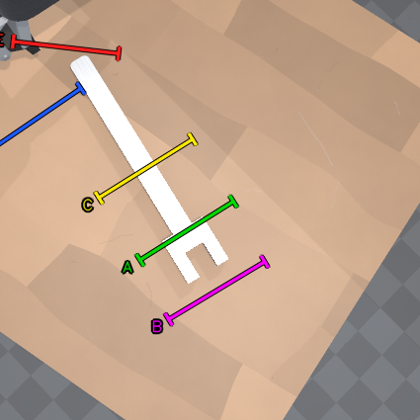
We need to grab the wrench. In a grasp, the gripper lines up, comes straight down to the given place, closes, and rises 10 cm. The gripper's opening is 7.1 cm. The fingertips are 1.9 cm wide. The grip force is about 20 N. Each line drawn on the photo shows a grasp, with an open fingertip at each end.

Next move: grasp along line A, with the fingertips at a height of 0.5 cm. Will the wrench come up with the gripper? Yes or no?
Yes
